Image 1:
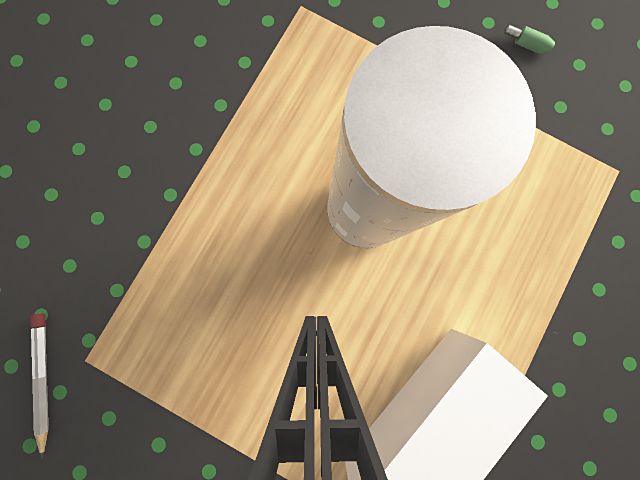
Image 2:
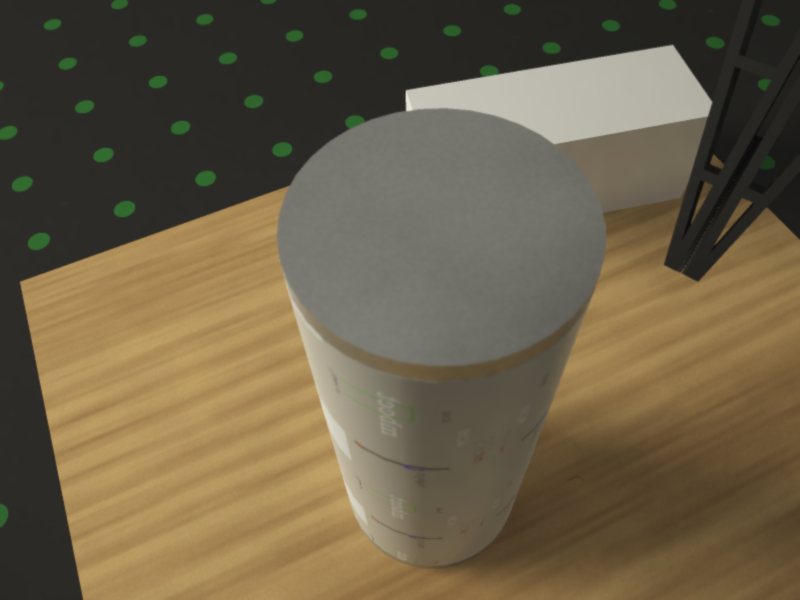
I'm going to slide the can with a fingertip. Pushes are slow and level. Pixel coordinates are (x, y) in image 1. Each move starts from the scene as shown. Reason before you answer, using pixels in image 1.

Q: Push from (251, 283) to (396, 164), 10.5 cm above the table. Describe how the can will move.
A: Center of mass: (387, 182)
The push is 10.5 cm up, and the edge of the base is 2.6 cm past the center of mass.
Tipping takes table friction over about 0.2, and most tables have more.
Answer: It starts to tip over.

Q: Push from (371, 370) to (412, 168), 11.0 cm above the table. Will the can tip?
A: Center of mass: (387, 182)
The push is 11.0 cm up, and the edge of the base is 2.6 cm past the center of mass.
Tipping takes table friction over about 0.2, and most tables have more.
Answer: Yes
